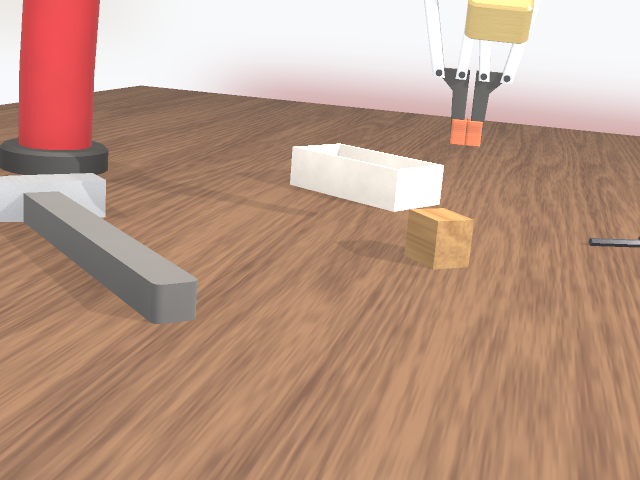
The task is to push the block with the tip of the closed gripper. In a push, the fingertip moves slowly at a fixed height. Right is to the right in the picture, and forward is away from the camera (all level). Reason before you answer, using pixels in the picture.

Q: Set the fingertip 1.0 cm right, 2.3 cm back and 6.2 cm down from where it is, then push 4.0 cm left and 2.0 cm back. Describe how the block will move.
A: Center of mass: [438, 237]
Path: [474, 242] to [418, 245]
Looking along the push, its line passes 1.6 cm right of the center of mass.
Pushing on the right turns it counterclockwise.
Answer: It slides, and turns counterclockwise by about 55° (seen from above).
